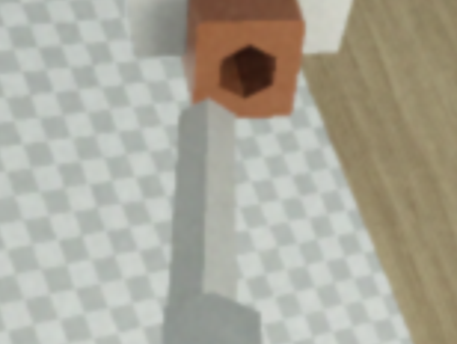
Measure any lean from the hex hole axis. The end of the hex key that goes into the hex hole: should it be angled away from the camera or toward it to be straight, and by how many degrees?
Toward the camera, 10.0°
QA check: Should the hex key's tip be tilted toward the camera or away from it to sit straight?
The tip should be tilted 10.0° toward the camera.
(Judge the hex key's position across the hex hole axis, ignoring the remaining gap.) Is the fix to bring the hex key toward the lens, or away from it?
Away from the lens, 2 mm.
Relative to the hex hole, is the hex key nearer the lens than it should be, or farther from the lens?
Nearer
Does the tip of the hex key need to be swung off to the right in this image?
No.
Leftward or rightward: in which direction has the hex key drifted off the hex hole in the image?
Leftward
